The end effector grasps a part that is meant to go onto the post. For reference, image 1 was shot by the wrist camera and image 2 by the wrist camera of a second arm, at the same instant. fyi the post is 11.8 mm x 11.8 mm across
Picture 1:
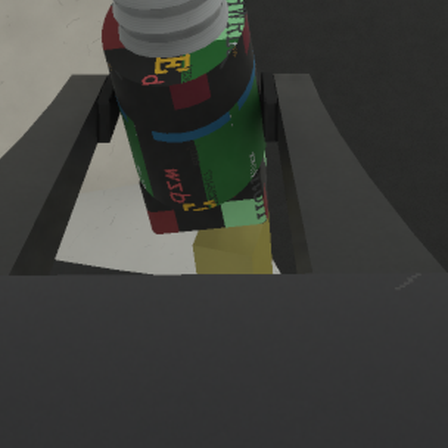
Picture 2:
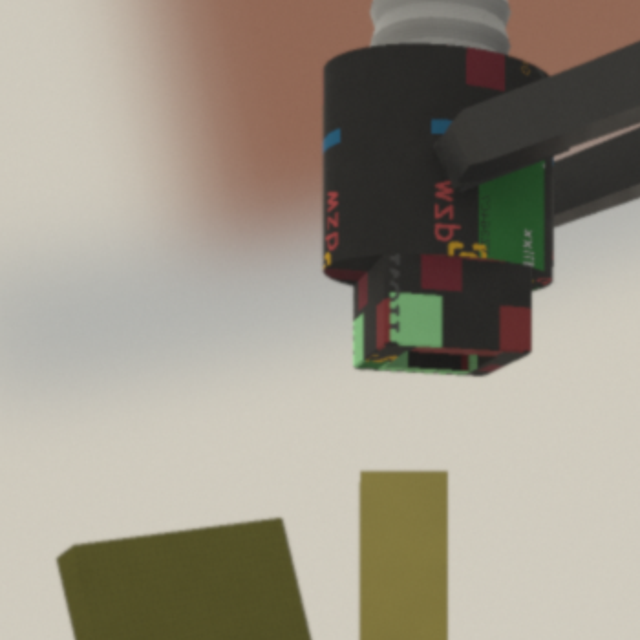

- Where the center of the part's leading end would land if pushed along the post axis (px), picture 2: (439, 476)
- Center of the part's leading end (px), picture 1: (210, 187)

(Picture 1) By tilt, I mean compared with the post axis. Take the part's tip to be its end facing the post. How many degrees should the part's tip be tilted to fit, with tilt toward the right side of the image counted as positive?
-4.2°

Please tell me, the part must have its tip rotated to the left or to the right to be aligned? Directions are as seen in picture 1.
To the left.

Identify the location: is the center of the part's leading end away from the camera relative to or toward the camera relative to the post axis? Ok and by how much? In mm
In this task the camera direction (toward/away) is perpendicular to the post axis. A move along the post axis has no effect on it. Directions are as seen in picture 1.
Toward, 4 mm

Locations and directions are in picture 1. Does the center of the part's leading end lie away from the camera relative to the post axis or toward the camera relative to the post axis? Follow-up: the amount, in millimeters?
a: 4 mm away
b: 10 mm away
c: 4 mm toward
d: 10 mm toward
c

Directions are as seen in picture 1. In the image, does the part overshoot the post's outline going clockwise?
No.

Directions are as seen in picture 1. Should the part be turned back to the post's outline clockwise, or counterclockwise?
clockwise
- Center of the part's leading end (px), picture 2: (439, 361)

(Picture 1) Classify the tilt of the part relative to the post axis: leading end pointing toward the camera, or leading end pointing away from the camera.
Toward

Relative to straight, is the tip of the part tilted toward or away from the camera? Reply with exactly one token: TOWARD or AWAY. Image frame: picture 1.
TOWARD
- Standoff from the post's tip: 16 mm

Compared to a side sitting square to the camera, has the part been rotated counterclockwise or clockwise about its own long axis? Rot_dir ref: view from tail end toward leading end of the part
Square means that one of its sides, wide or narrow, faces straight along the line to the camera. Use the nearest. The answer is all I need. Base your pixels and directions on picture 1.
Clockwise
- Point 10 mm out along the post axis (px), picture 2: (405, 406)
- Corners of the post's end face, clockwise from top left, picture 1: (211, 199), (268, 209), (251, 256), (192, 245)
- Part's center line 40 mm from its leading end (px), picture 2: (440, 66)
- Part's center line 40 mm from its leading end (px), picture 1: (171, 9)

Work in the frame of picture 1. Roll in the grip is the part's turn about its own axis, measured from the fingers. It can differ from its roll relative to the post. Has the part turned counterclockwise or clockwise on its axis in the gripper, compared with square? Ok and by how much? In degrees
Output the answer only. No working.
Clockwise, 0.2°
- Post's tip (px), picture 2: (405, 477)
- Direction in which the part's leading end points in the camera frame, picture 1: [0.14, 0.81, 0.57]
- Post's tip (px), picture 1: (231, 227)
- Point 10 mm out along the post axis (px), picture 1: (227, 191)
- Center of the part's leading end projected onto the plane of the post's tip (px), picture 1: (217, 245)
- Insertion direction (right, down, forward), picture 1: [0.07, 0.81, 0.59]
